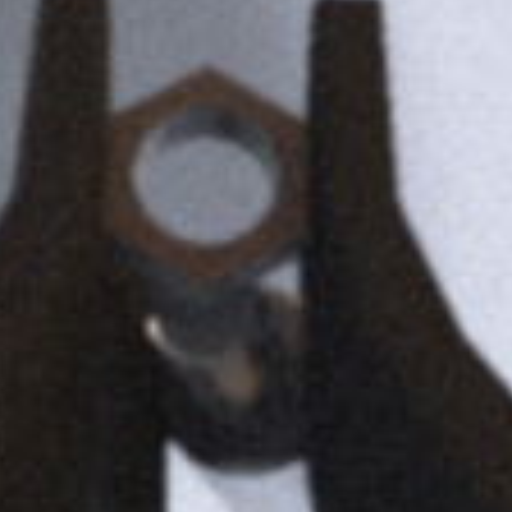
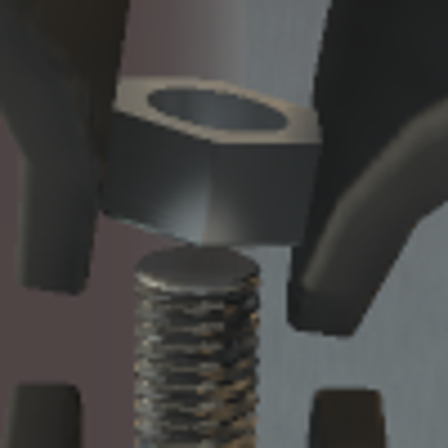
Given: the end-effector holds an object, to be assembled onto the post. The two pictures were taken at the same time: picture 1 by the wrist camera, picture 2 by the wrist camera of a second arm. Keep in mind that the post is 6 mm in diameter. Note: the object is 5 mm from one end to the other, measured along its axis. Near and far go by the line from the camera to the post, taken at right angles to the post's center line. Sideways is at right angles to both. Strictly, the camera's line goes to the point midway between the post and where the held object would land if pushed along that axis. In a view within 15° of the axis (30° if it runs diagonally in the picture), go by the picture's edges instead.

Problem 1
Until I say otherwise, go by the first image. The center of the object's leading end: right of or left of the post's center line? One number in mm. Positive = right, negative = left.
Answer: 2.5
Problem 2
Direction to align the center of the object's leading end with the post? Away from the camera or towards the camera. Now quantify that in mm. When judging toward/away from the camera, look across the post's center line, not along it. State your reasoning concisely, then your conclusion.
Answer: The first image: leading end at [205, 203], post at [204, 305]
The second image: leading end at [200, 214], post at [198, 264]
Let g be the gap along the axis, d the offset away from the first image's camera, and s the offset to the right in the first image
s ≈ 2.5 mm
In the first image it looks 4.3 mm out along the axis: 0.28 g + 0.96 d - 0.04 s = 4.3
In the second image it looks 2.4 mm out along the axis: 0.95 g + 0.28 d + 0.15 s = 2.4
Solving: g = 0.9 mm, d = 4.3 mm
Answer: Towards, 4.3 mm
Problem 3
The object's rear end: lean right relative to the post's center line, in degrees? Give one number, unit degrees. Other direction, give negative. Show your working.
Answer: Leading end at [205, 203]
10 mm back along its center line: [207, 142]
If it were straight, that would be at [174, 141]
The difference has a component of 28.2 px right
At about 21.72 px/mm, that's 28.2 / 21.72 = 1.3 mm
Its rear end leans asin(1.3 / 10) = 7° that way, so its leading end points left
Answer: 7
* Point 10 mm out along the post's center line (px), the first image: [173, 252]
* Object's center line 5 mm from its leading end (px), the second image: [217, 112]
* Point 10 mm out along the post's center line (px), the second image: [201, 46]
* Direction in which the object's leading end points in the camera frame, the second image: [-0.17, 0.88, 0.44]
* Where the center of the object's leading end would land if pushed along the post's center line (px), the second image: [199, 230]
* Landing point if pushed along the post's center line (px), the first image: [208, 208]
